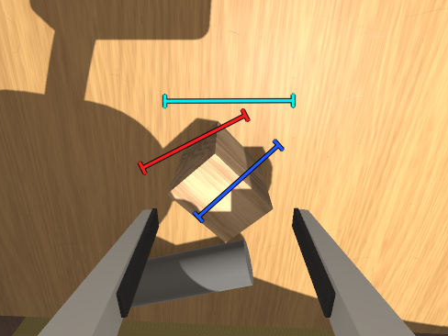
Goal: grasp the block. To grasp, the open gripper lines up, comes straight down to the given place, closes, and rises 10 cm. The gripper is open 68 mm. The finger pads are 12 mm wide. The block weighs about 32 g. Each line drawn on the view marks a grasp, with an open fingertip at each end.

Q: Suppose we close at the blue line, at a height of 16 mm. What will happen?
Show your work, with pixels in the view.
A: Open fingertips: [198, 216] and [278, 145]
Way in: clear.
The fingers overlap it by 26 mm from their tips.
Width at the pads: 31 mm
Once gripped, the pads press on it head-on.
Weight: about 32 g
Center of mass: [221, 176], 12 mm horizontally from the middle of where it's gripped
The pads can hold that.
Answer: It's held firmly, and lifts cleanly.
